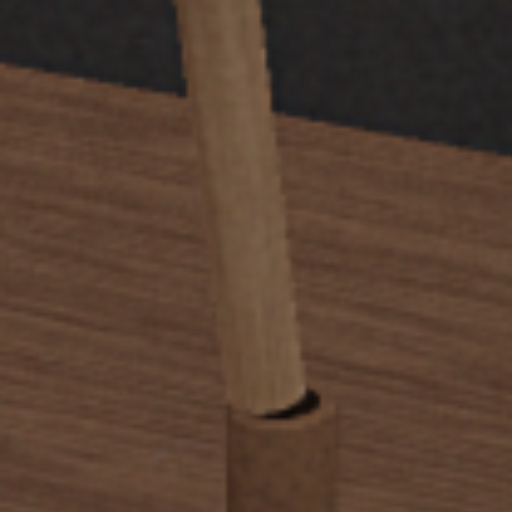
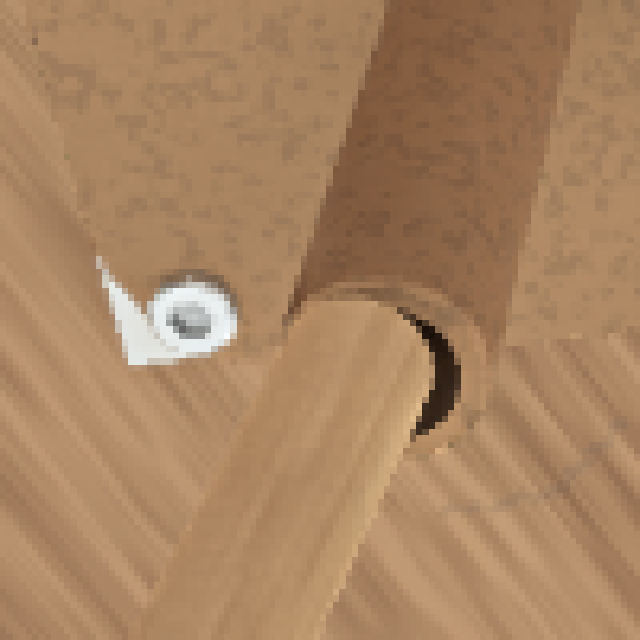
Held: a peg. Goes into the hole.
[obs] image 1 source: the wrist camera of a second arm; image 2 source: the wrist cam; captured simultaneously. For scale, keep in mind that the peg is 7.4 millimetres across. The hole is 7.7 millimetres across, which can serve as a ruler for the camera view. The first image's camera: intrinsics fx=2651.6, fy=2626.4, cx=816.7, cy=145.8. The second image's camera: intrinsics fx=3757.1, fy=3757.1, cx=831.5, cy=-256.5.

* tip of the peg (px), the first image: (266, 394)
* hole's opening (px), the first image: (280, 401)
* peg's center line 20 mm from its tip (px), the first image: (243, 213)
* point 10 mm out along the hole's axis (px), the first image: (280, 308)
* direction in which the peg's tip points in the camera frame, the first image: [0.02, 0.90, 0.43]
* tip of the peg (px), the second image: (359, 361)
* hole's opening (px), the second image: (382, 374)
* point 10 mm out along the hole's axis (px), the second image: (348, 496)
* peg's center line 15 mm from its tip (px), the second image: (268, 548)
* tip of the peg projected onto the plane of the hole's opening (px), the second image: (361, 354)
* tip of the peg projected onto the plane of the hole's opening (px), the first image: (266, 399)
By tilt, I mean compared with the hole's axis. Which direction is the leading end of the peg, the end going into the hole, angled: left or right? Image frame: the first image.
right
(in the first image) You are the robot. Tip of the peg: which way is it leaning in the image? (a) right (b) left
a
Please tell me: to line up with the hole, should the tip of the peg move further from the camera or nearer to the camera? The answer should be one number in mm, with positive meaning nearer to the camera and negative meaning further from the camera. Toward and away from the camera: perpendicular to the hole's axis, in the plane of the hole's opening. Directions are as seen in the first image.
0.5
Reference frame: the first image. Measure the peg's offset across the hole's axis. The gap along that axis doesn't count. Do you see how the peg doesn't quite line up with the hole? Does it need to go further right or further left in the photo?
It needs to go further right.
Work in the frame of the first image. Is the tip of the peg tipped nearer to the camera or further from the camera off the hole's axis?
further
